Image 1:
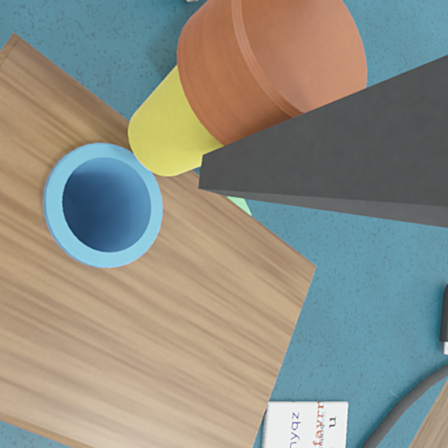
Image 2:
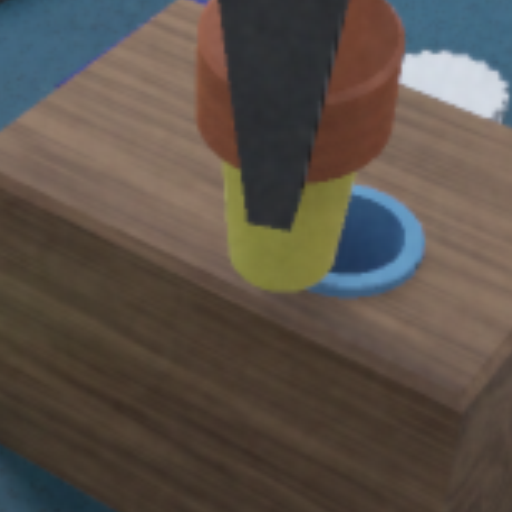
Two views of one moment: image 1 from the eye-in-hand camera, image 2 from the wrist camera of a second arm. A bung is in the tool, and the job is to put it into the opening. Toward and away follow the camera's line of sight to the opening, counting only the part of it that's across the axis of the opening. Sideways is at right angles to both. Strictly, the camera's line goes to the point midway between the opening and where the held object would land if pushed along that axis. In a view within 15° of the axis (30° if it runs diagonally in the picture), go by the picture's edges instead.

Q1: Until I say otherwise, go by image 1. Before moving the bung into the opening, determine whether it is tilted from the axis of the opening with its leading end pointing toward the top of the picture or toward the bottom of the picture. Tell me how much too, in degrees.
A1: 7 deg down
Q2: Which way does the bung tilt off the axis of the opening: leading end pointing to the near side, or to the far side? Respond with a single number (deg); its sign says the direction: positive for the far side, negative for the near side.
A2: -3
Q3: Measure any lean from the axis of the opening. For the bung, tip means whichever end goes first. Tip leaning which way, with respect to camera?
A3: Toward the camera.
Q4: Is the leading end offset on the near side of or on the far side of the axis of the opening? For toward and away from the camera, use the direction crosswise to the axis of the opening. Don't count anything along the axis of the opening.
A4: far side
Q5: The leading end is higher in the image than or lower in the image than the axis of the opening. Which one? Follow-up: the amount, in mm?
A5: 9.3 mm higher
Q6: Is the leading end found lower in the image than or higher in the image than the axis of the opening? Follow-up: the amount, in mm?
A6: 9.3 mm higher
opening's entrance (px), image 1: (109, 204)
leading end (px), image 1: (162, 140)
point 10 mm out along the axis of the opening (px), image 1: (129, 199)
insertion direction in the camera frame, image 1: [-0.58, 0.07, 0.81]
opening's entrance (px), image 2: (342, 232)
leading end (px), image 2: (281, 252)
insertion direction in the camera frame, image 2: [-0.01, 0.74, 0.67]
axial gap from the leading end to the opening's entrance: 6.7 mm
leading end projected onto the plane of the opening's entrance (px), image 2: (278, 283)
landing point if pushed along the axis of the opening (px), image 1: (147, 146)
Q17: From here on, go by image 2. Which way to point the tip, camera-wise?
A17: Toward the camera.
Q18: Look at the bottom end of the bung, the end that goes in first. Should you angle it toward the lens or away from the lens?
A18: toward
